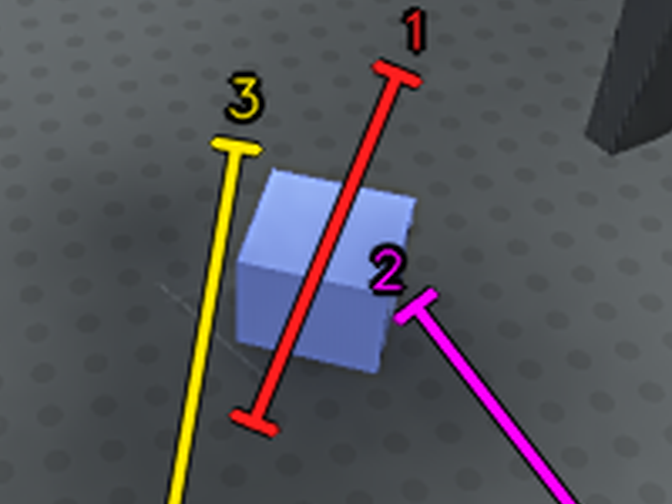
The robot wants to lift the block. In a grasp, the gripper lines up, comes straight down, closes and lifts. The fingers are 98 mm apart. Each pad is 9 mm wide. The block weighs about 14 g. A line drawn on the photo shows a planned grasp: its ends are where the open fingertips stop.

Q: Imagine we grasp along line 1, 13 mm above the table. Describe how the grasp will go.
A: It's held firmly, and lifts cleanly.
